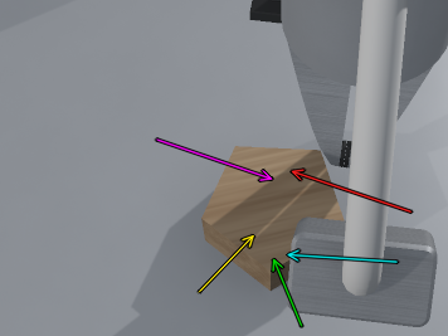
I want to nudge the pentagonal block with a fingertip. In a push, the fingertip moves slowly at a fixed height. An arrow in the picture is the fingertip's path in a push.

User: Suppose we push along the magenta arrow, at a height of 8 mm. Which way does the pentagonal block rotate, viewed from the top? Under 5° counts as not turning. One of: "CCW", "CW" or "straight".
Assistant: CW
